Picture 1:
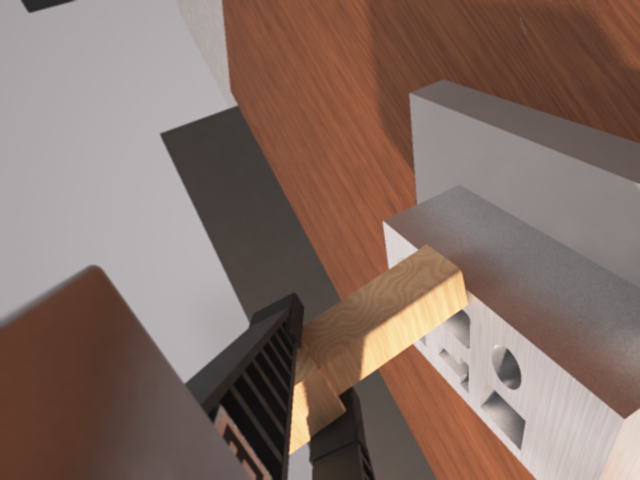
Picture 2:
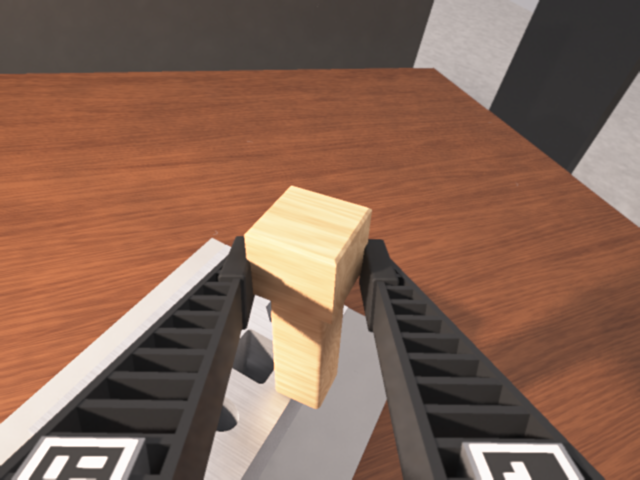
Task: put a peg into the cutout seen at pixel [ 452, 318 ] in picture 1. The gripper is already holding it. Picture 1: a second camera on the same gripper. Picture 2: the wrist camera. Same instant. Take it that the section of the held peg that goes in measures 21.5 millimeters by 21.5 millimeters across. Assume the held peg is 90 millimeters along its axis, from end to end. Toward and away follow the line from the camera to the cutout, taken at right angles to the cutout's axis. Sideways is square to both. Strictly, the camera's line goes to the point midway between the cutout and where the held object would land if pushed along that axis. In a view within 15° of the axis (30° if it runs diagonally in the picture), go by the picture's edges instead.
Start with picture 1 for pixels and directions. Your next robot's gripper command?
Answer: Tilt the peg's back end 6° toward the top of the picture and 6° nearer to the camera, pivoting on its tip. Twist it 2° clockwise, as seen from its back end. Shift the peg 17 mm toward the bottom of the picture and 20 mm further from the camera. Then push it straight in.
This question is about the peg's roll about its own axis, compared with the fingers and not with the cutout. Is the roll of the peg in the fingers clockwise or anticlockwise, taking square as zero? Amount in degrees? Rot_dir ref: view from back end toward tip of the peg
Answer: Clockwise, 25°
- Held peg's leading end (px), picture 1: (446, 274)
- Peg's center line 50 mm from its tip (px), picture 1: (343, 344)
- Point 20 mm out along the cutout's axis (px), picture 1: (414, 339)
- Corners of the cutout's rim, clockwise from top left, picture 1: (435, 285), (470, 316), (469, 350), (436, 319)
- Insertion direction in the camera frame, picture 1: [0.88, -0.41, 0.25]
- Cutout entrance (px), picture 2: (255, 355)
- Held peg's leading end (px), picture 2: (307, 380)
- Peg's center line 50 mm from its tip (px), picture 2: (308, 304)
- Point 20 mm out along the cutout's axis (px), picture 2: (258, 329)
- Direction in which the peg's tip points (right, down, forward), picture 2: [-0.03, 0.77, 0.64]
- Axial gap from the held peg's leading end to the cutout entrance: 2 mm
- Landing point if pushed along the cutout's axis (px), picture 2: (306, 382)
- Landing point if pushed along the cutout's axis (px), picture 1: (450, 272)
